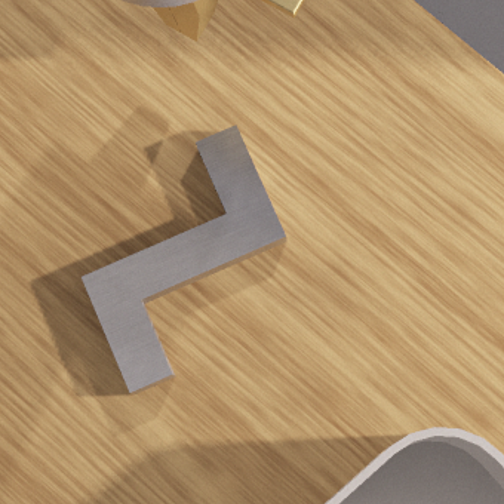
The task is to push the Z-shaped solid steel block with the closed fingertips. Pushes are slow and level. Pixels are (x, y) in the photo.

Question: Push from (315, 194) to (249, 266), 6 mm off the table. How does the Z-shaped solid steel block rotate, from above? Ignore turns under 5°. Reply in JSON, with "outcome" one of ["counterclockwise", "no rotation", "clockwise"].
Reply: {"outcome": "clockwise"}
